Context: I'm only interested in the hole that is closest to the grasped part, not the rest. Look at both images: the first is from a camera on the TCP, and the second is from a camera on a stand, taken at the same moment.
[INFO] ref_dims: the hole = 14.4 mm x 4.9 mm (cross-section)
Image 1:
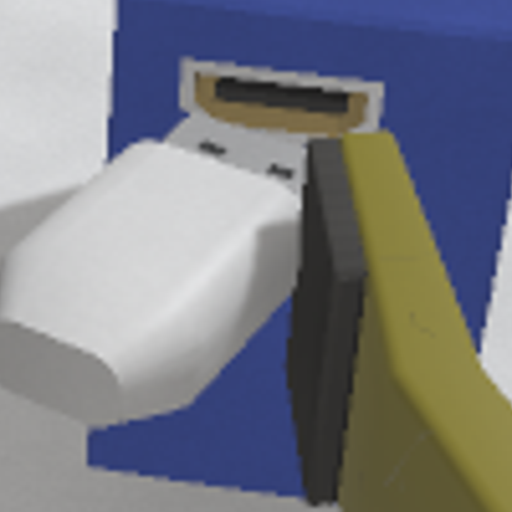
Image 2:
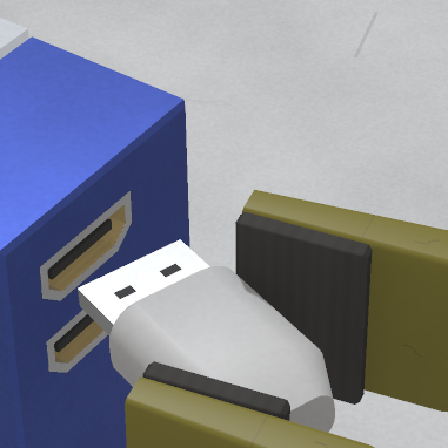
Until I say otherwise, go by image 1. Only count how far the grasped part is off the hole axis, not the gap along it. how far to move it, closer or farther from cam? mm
closer, 0.9 mm
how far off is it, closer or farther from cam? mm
farther, 0.9 mm
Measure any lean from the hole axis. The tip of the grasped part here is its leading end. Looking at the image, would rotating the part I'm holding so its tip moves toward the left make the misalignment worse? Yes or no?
No
